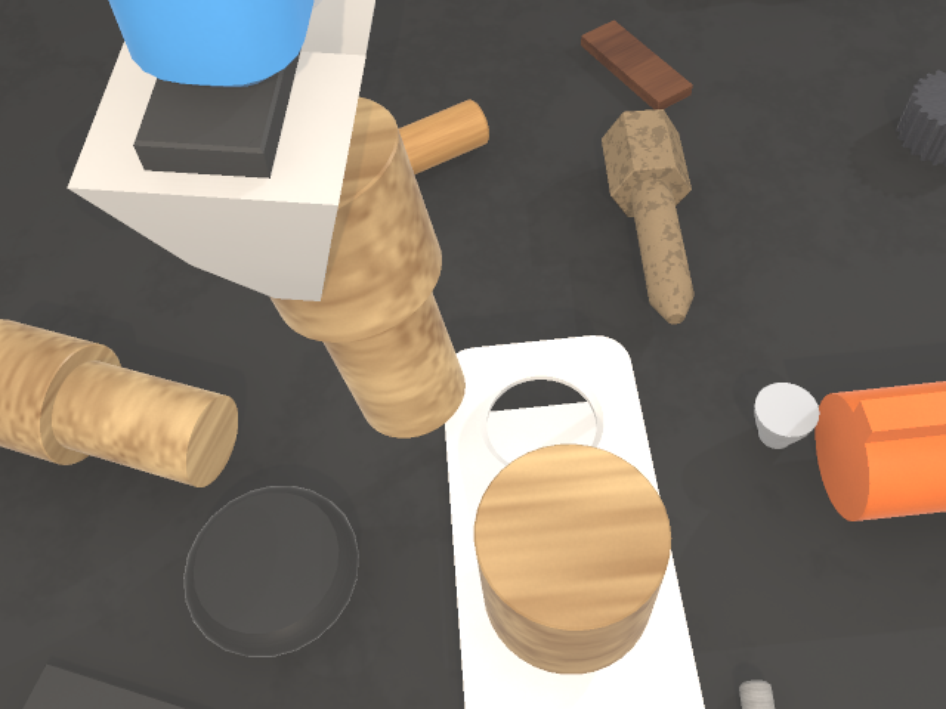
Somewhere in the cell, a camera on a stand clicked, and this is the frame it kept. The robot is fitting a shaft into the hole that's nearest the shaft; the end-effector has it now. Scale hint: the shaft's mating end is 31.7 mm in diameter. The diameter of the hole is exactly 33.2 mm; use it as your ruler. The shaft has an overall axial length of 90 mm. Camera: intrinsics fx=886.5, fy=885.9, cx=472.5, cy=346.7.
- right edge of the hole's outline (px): (596, 413)
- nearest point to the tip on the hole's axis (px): (541, 403)
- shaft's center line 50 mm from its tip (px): (360, 278)
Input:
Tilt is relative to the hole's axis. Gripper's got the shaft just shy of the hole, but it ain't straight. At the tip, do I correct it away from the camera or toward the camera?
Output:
Away
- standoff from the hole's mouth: 10 mm
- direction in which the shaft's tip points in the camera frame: [0.22, 0.62, 0.76]
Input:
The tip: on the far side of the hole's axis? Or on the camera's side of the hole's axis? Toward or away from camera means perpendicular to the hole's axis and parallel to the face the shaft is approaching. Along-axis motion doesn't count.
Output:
far side
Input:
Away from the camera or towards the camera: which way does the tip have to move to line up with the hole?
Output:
towards
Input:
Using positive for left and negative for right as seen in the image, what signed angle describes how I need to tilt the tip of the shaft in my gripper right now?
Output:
8°
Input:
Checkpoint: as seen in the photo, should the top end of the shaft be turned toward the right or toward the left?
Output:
right
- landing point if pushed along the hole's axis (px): (417, 409)
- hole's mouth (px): (541, 419)
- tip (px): (413, 392)
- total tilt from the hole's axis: 11 degrees
